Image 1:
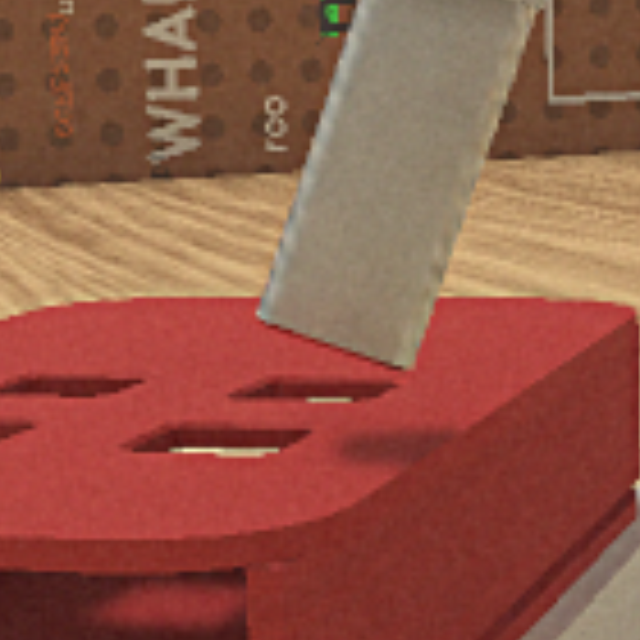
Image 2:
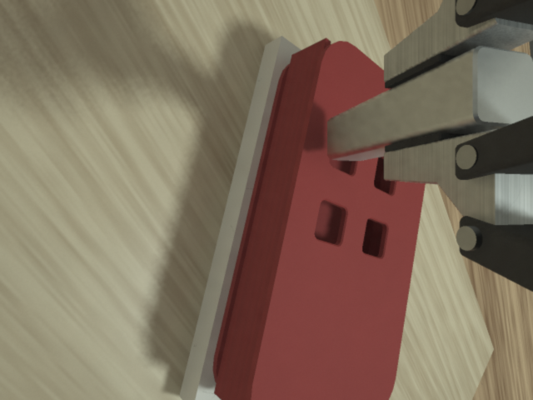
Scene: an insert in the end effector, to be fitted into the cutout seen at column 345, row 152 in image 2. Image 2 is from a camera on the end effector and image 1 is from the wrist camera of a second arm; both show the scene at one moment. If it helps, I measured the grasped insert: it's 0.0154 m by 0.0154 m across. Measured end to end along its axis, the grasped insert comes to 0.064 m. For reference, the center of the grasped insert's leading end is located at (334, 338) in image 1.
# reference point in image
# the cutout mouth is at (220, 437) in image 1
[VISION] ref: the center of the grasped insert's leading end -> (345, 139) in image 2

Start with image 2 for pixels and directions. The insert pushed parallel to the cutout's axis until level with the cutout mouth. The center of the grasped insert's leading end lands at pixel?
(326, 143)
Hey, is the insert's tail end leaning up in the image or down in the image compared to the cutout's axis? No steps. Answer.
up
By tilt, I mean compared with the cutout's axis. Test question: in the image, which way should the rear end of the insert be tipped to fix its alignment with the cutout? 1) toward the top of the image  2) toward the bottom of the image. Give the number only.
2
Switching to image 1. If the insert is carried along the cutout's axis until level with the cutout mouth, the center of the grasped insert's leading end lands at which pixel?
(338, 438)
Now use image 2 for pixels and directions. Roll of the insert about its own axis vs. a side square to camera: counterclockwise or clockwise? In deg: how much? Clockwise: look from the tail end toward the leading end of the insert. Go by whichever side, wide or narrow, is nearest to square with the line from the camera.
clockwise, 19°
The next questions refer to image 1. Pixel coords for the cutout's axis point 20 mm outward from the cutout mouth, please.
(211, 231)
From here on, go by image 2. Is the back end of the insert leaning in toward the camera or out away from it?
toward
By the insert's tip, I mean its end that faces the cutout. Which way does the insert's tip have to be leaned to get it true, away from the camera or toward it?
Toward
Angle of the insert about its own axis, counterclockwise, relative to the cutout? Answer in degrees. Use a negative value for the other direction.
+16
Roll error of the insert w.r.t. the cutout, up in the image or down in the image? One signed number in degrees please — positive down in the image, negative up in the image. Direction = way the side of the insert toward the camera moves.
+16
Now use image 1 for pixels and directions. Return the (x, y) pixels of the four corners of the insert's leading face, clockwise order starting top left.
(268, 304), (406, 351), (404, 373), (258, 324)
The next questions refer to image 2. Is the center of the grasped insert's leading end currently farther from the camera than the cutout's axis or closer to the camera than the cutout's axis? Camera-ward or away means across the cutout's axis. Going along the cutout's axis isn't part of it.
closer
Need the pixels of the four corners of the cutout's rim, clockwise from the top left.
(336, 127), (360, 141), (354, 176), (329, 164)
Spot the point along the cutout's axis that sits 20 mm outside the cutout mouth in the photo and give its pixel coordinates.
(388, 146)
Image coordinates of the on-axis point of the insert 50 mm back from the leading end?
(451, 104)
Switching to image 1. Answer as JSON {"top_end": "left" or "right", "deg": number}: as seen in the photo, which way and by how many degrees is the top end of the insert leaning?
{"top_end": "right", "deg": 20}
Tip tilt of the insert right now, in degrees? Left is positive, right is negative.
+20°
